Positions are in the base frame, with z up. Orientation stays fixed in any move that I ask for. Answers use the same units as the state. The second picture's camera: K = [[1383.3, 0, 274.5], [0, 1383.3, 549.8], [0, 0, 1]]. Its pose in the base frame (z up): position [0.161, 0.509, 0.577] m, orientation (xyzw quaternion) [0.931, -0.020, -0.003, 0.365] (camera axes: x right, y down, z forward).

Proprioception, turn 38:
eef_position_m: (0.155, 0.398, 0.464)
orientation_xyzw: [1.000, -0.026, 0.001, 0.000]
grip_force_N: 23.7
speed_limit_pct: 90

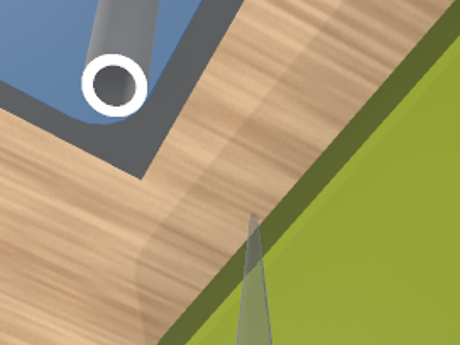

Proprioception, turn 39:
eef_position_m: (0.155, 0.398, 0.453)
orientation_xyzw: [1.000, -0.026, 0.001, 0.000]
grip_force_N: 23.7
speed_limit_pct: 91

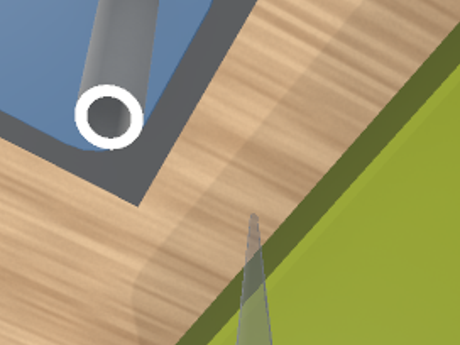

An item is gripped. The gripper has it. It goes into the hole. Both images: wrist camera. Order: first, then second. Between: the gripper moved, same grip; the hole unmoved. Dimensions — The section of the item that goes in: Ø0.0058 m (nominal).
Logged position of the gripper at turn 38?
(0.155, 0.398, 0.464)
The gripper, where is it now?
(0.155, 0.398, 0.453)
